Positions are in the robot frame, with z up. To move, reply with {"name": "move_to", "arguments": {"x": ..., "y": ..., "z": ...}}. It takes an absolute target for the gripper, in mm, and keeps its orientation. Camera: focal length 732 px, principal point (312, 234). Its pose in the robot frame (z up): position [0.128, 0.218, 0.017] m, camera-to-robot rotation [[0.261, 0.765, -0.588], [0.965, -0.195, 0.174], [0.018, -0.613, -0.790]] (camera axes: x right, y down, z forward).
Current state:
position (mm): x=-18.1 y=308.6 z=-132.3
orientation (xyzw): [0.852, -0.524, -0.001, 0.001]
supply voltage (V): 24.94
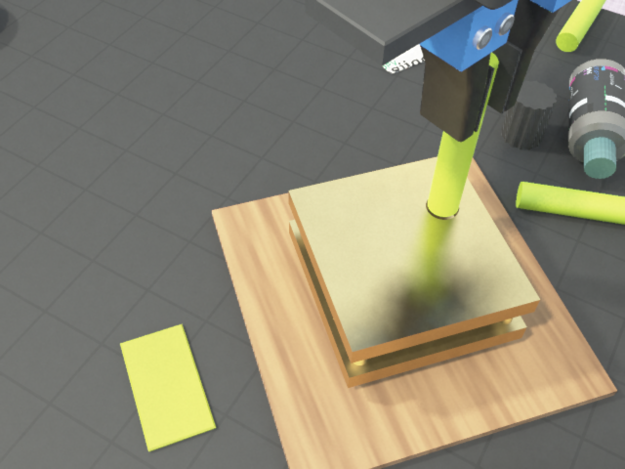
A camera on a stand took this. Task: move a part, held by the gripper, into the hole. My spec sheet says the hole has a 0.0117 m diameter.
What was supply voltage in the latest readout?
24.94 V
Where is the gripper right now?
x=-18.1 y=308.6 z=-132.3
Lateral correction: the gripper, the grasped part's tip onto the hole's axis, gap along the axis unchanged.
{"name": "move_to", "arguments": {"x": -18.1, "y": 308.5, "z": -132.3}}
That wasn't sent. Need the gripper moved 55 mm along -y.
{"name": "move_to", "arguments": {"x": -18.1, "y": 253.6, "z": -132.3}}
